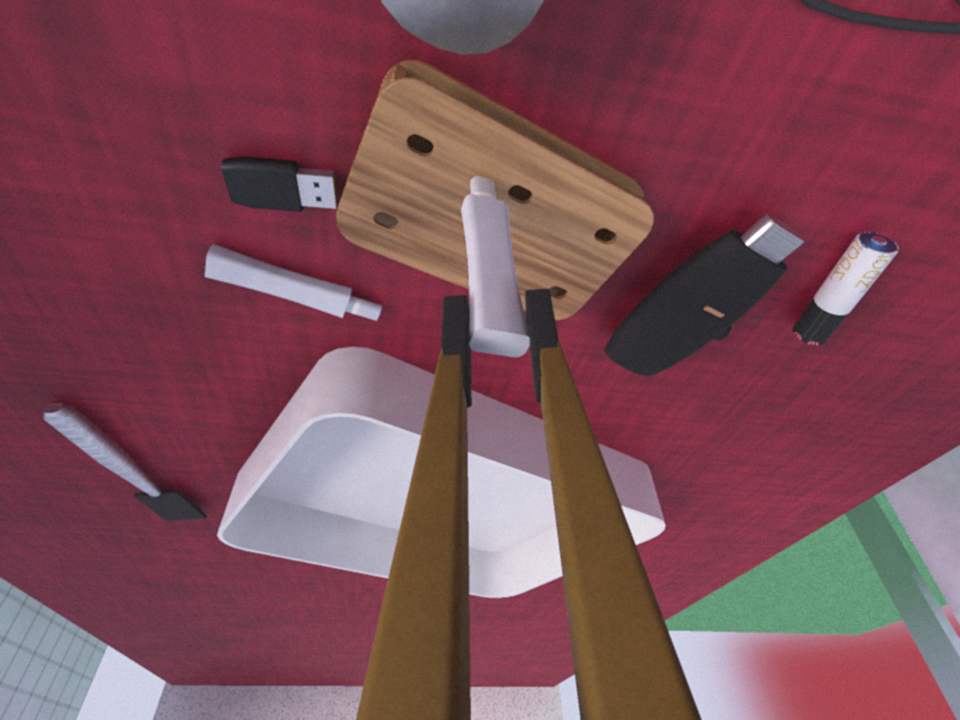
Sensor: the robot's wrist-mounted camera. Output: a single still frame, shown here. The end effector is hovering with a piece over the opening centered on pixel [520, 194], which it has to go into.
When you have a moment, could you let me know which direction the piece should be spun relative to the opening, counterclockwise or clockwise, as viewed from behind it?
Clockwise
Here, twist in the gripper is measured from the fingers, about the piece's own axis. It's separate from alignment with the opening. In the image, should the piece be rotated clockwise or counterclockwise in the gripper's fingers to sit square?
counterclockwise
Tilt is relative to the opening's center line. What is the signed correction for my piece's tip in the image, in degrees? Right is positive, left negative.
2°
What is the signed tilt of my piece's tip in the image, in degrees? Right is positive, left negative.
-2°
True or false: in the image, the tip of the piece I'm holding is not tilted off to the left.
False
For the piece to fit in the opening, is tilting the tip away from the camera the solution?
Yes
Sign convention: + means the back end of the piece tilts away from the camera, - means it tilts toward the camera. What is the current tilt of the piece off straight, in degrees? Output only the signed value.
+2
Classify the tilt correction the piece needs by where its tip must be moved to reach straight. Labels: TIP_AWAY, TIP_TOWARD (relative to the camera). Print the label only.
TIP_AWAY
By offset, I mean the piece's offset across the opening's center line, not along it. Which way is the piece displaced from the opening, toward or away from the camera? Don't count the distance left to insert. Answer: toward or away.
toward
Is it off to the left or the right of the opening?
left
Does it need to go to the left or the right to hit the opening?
right
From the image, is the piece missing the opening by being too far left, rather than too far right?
Yes
